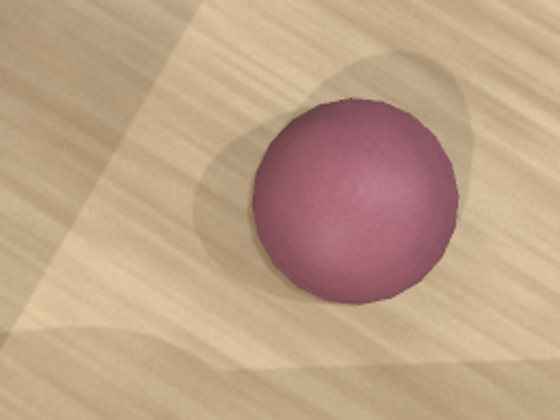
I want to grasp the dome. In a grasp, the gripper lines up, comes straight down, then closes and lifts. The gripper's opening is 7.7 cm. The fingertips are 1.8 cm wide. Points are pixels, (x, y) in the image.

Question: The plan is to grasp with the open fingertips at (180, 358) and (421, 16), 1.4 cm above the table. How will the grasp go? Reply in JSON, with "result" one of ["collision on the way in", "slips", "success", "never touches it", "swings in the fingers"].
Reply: {"result": "slips"}
